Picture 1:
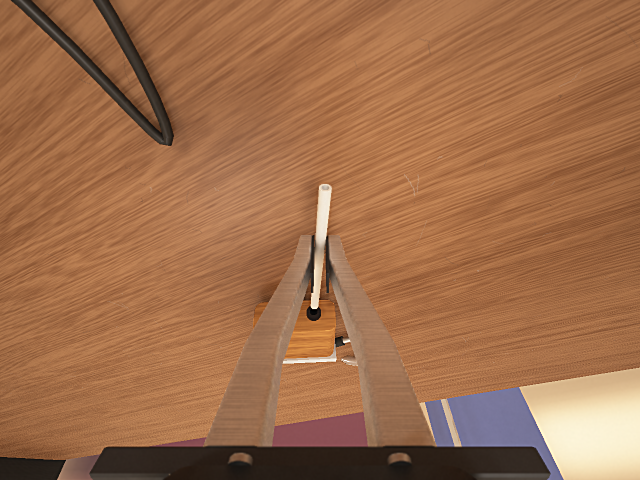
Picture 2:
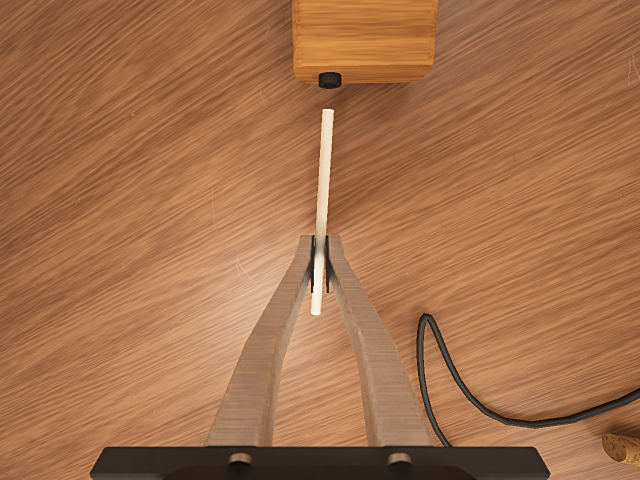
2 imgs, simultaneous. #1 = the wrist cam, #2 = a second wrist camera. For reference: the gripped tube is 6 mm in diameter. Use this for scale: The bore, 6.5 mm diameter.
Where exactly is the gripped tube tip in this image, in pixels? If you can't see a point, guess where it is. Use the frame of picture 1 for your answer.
(314, 305)
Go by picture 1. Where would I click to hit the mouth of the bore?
(313, 311)
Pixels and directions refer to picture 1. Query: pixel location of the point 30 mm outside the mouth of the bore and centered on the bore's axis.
(313, 291)
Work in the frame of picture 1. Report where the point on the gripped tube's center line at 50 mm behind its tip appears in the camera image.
(317, 269)
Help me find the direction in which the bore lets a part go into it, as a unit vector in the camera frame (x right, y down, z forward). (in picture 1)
[0.00, 0.68, 0.73]
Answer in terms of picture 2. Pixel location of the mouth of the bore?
(329, 85)
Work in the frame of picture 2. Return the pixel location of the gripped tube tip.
(328, 110)
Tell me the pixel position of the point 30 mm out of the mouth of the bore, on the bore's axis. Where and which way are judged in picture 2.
(329, 145)
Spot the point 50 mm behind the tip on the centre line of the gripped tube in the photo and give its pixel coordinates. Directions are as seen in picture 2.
(322, 204)
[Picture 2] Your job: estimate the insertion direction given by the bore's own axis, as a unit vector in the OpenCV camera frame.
[0.00, -0.97, -0.24]
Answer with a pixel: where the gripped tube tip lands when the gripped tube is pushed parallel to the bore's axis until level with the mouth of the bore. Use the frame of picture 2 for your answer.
(328, 84)
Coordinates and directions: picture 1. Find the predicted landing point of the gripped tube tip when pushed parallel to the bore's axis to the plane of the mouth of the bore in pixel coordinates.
(314, 313)
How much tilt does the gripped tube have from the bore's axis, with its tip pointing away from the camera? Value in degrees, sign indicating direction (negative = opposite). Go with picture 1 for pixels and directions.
+2
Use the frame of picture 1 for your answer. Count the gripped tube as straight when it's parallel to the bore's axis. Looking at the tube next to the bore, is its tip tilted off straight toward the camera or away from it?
Its tip is tilted off away from the camera.
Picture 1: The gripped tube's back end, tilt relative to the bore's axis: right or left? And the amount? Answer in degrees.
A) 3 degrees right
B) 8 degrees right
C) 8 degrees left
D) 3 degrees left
A
